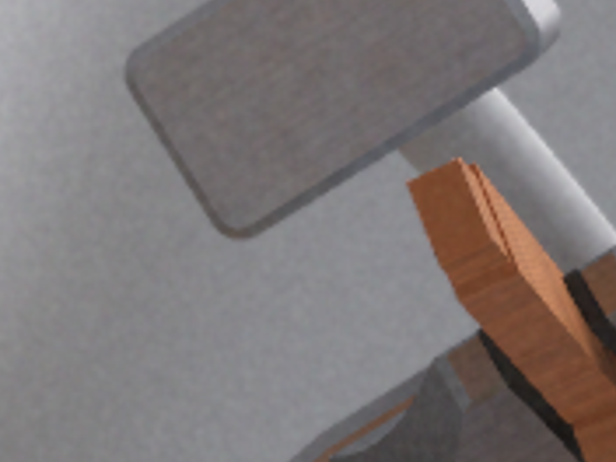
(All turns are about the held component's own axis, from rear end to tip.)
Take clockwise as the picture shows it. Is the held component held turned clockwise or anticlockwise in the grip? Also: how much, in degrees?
7° clockwise
